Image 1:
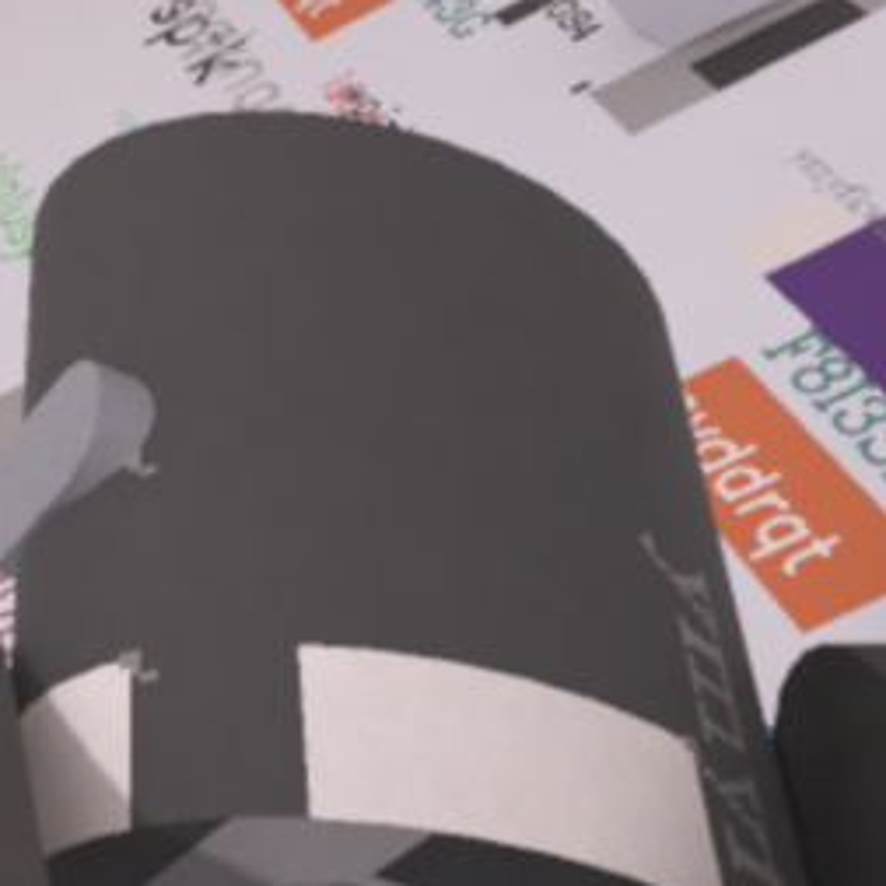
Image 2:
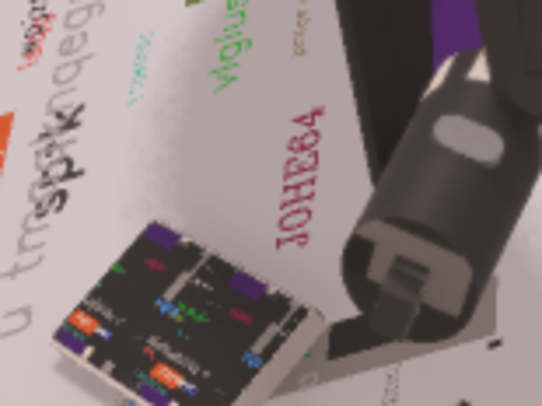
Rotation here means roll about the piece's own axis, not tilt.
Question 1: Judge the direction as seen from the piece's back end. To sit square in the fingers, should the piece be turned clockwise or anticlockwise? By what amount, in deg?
anticlockwise, 25 degrees

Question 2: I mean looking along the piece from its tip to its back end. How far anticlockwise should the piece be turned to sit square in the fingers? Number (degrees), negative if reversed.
-25

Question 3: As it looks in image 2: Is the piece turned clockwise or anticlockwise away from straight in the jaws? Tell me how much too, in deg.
anticlockwise, 25 degrees

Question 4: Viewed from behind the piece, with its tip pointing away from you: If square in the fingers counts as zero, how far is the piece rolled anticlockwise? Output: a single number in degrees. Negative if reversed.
-25
